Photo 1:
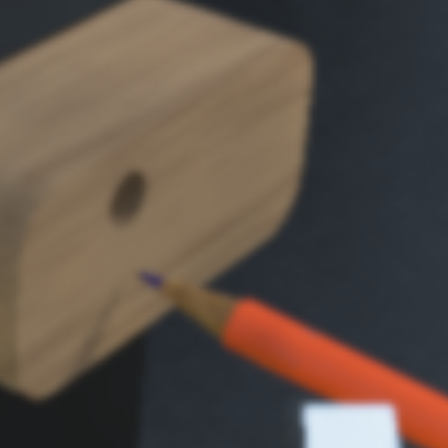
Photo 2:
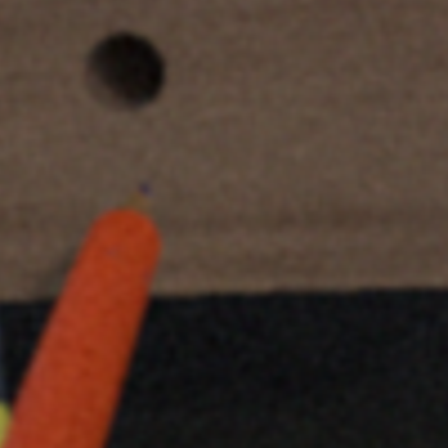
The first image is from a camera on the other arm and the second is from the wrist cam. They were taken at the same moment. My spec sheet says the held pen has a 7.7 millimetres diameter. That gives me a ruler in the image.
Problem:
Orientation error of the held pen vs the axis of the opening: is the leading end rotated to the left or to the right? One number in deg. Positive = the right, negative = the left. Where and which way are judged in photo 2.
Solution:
-2
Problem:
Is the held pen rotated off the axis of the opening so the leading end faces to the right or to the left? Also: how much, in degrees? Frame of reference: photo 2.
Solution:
Left, 2°
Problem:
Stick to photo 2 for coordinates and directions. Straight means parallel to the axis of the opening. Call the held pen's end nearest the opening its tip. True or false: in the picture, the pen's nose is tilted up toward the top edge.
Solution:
True
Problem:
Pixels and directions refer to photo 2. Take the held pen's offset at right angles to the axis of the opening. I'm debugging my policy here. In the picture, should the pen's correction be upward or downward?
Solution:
Upward
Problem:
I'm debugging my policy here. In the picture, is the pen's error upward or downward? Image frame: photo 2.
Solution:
Downward
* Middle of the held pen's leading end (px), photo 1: (139, 273)
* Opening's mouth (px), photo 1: (128, 199)
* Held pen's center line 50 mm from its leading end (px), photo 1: (425, 417)
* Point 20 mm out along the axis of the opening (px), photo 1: (239, 244)
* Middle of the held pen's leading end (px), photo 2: (144, 187)
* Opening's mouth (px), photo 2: (125, 72)
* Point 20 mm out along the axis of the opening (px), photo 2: (89, 105)
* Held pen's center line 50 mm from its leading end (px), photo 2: (74, 381)
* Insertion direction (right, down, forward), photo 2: [0.04, -0.47, 0.88]
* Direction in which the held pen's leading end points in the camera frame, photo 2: [-0.01, -0.55, 0.83]
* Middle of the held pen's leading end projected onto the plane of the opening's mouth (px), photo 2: (147, 183)
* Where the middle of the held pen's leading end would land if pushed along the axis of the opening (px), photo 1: (129, 269)
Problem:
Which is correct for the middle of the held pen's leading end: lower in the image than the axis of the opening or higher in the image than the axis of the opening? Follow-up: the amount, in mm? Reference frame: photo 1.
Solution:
Lower, 10 mm
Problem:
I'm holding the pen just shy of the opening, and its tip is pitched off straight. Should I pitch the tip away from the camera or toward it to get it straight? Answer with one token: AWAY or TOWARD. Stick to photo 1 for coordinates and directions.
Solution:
AWAY
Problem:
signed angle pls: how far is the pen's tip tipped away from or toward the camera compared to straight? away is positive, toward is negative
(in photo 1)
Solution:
-5°
